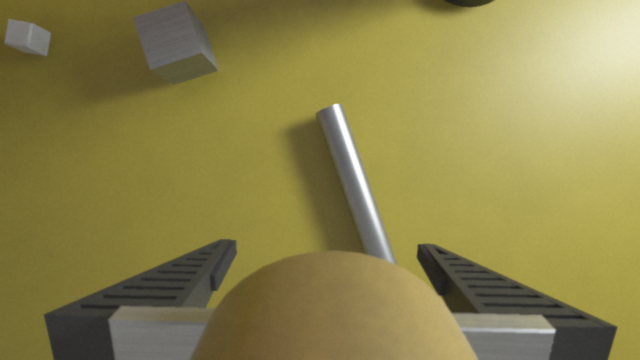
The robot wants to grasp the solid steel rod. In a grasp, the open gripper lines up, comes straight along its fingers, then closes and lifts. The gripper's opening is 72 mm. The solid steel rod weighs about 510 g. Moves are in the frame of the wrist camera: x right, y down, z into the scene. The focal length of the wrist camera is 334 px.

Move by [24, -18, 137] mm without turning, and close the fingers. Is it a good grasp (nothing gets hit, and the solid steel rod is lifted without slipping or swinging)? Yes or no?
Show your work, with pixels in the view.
Open fingertips: [309, 191] and [398, 193]
Their height above the table: 22 mm
Way in: clear.
The fingers overlap it by 3 mm from their tips.
They meet a corner or a slope.
That's too steep for friction to hold.
Answer: No

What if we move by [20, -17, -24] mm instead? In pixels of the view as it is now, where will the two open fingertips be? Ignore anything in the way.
[278, 207] and [497, 212]

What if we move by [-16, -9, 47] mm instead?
[228, 212] and [361, 215]

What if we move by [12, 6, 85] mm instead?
[287, 229] and [397, 232]

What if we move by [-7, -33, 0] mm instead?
[220, 163] and [400, 167]
